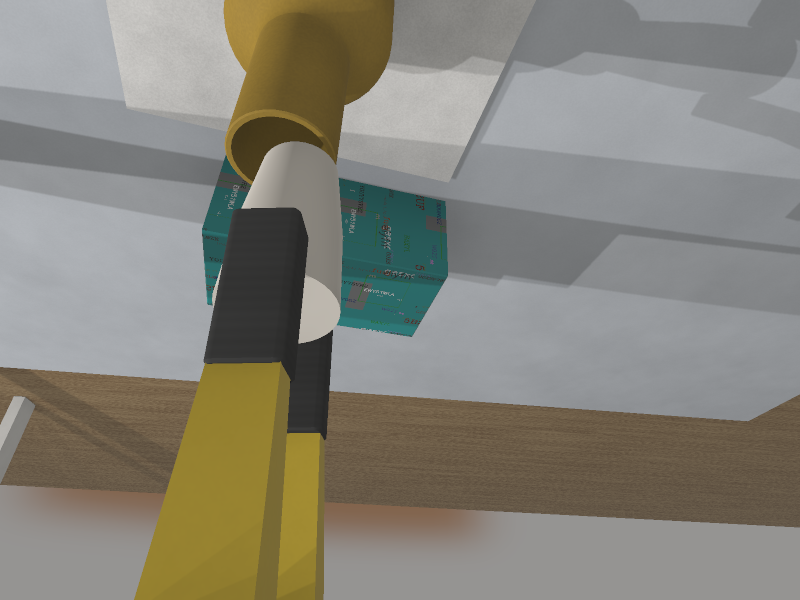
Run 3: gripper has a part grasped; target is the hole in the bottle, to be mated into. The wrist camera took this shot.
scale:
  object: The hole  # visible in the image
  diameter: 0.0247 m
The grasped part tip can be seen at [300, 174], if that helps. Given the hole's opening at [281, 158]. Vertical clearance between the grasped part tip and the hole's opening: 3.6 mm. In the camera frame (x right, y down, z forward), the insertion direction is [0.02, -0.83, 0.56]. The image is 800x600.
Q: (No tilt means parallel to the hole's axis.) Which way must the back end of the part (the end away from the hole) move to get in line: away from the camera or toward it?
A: Away from the camera

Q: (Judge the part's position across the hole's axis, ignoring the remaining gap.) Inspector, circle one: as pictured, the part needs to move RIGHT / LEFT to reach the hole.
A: Left

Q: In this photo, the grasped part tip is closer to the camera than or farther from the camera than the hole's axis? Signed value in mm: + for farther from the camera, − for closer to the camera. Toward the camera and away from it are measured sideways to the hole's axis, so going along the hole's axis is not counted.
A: 0.3
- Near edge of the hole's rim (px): [288, 119]
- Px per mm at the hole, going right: 4.1
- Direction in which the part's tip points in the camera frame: [-0.01, -0.78, 0.62]
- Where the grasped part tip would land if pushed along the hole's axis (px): [302, 164]
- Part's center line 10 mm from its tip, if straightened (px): [294, 202]
